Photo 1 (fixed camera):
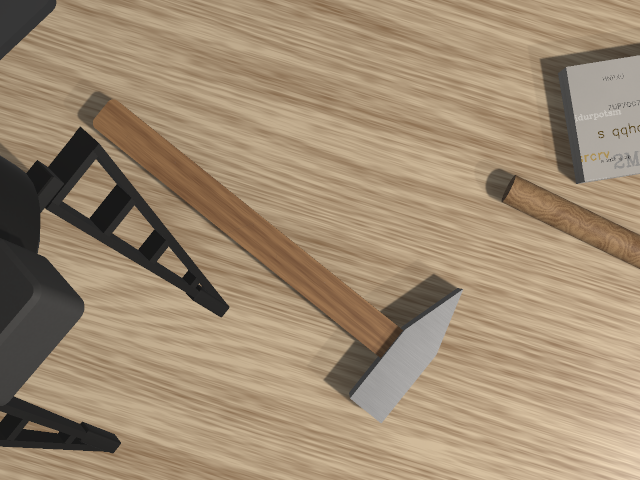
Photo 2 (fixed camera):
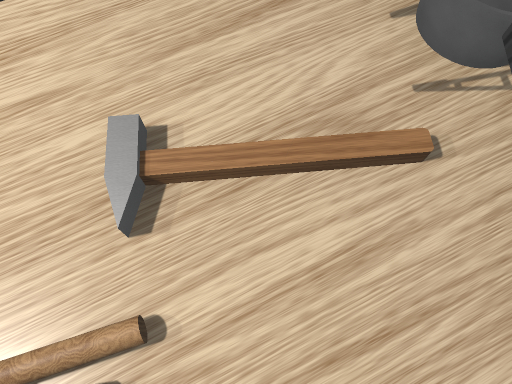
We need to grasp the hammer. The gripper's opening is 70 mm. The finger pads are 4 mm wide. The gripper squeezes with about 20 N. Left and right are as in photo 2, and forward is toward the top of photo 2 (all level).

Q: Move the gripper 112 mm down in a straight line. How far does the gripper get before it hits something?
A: All the way
